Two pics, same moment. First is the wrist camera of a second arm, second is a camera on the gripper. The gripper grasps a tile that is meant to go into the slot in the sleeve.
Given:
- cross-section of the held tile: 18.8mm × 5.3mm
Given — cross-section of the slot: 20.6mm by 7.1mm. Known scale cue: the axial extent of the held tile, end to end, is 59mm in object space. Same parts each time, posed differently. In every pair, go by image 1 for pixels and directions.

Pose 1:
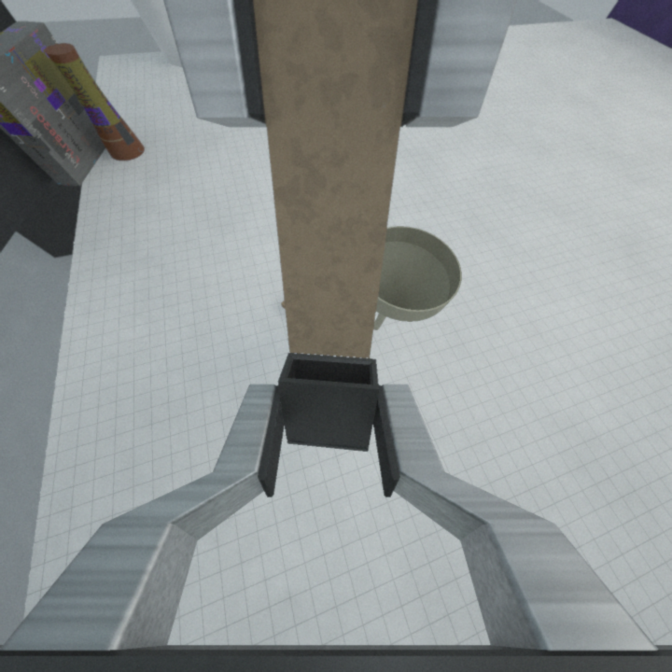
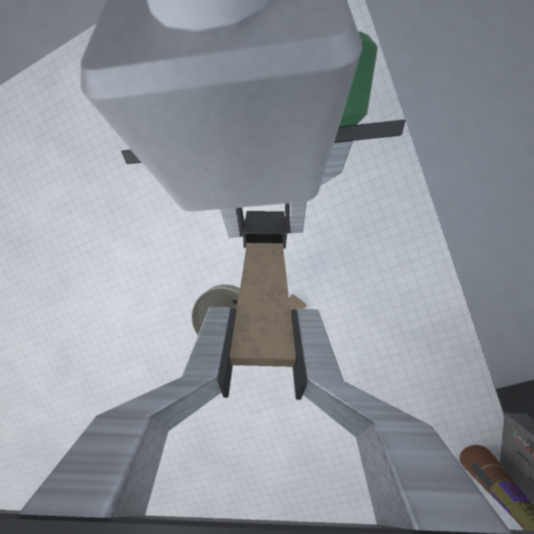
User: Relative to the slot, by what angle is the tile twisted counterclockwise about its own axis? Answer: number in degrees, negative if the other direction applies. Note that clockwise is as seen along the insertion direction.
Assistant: 0

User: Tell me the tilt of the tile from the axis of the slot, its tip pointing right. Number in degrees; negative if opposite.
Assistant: 0

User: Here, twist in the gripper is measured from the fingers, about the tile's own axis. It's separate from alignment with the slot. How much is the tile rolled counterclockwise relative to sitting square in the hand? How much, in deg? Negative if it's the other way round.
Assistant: 0

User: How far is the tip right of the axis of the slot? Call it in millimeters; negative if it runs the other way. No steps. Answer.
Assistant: 0.0

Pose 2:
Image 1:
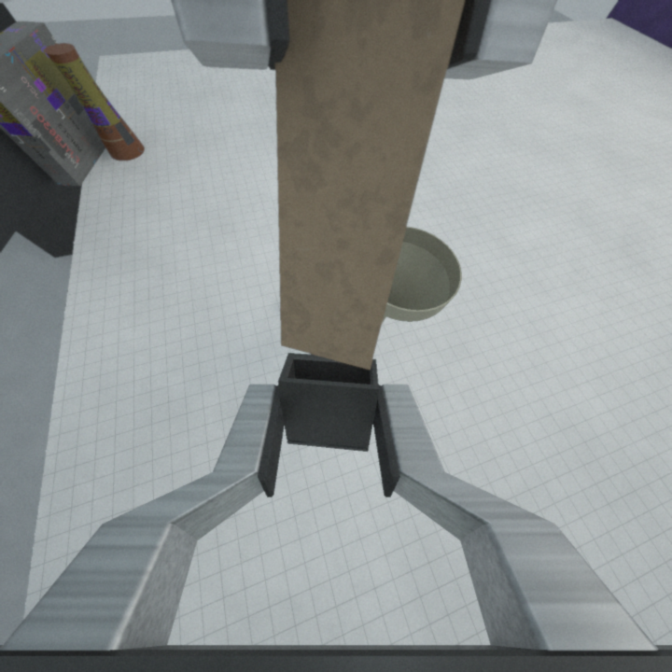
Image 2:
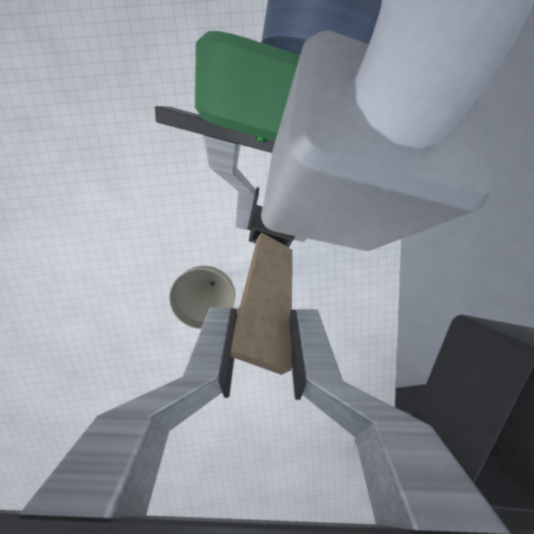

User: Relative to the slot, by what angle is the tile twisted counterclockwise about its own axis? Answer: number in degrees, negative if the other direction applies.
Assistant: -11

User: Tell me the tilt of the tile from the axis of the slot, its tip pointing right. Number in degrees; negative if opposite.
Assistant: -5

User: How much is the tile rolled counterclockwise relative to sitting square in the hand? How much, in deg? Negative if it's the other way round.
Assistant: -29

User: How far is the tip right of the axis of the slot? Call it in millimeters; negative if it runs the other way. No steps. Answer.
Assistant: -0.6
